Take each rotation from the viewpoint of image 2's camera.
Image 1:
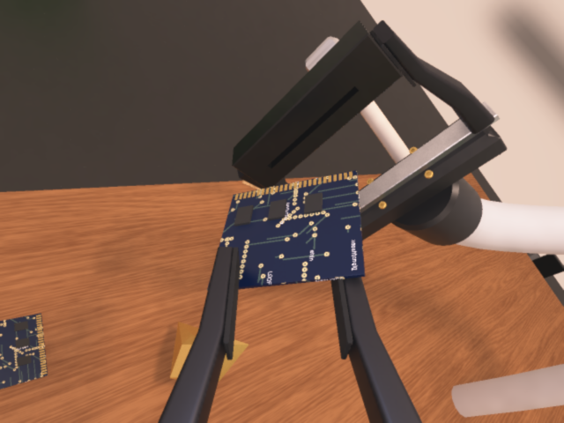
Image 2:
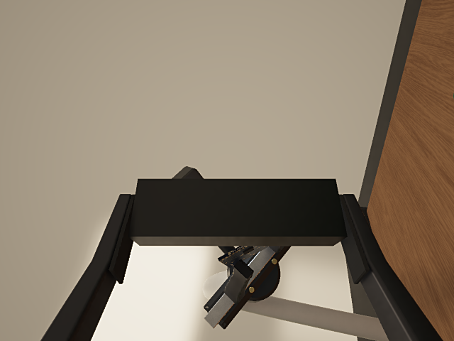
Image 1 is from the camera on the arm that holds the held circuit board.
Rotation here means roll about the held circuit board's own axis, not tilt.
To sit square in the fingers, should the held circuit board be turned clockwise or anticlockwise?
Anticlockwise
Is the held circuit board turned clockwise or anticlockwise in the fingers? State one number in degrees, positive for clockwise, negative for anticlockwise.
21
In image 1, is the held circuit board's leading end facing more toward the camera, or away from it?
Away
